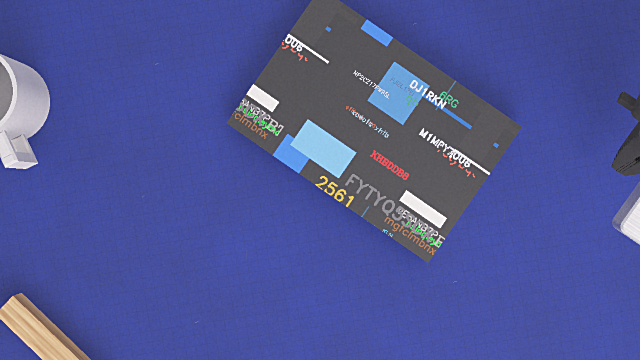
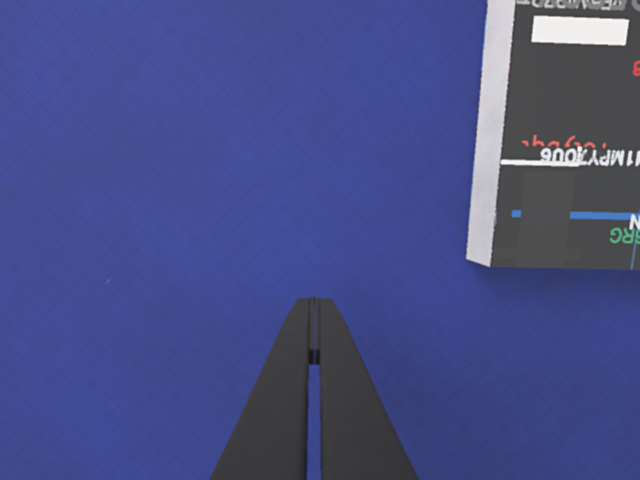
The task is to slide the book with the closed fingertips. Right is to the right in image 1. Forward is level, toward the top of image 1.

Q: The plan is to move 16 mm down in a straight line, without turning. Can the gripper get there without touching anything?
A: Yes.
